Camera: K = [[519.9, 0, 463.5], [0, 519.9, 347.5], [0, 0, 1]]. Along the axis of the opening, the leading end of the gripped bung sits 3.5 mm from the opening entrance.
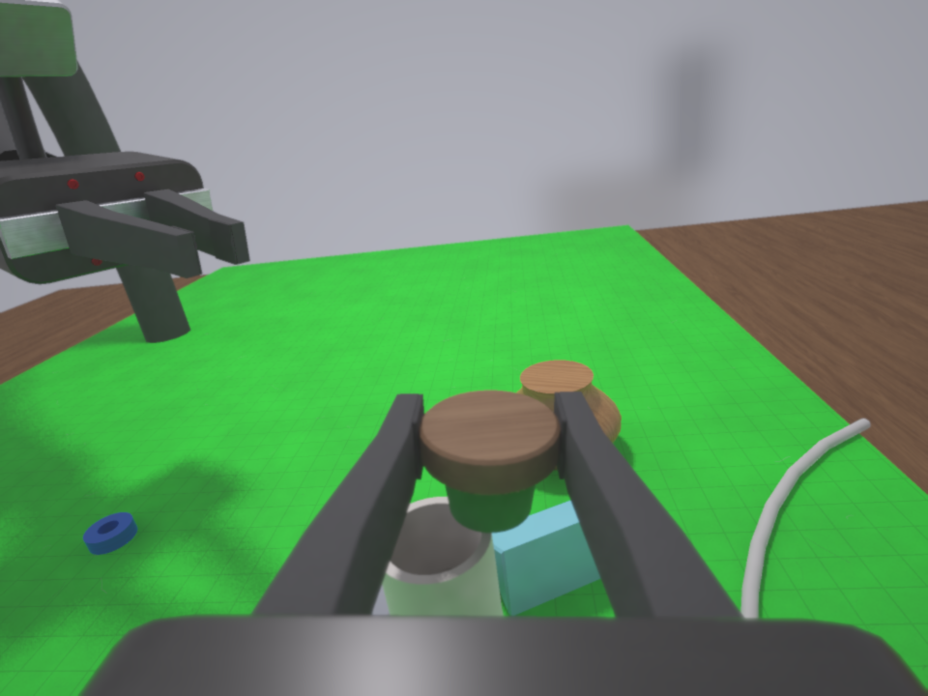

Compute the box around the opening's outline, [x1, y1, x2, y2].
[384, 503, 481, 575]
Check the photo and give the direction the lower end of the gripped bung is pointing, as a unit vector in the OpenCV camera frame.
[0.03, 0.92, 0.39]
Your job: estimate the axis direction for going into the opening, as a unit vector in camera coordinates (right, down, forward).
[0.12, 0.91, 0.40]
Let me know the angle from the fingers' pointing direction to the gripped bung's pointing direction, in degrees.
90 degrees
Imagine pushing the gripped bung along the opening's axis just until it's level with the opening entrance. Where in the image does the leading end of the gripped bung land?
(491, 512)
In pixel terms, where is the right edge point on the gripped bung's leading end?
(530, 499)
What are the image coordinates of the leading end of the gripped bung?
(490, 503)
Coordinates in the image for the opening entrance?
(433, 536)
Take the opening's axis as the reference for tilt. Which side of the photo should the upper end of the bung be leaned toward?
The left.
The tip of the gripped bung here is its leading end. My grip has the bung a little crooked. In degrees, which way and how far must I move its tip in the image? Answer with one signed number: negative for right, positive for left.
-5°
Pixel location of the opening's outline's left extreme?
(384, 544)
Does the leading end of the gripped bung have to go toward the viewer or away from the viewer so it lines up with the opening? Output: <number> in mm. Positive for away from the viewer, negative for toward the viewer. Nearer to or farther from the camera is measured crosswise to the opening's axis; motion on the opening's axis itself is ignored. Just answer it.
-5.9
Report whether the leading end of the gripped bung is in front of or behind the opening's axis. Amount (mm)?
Behind, 5.9 mm
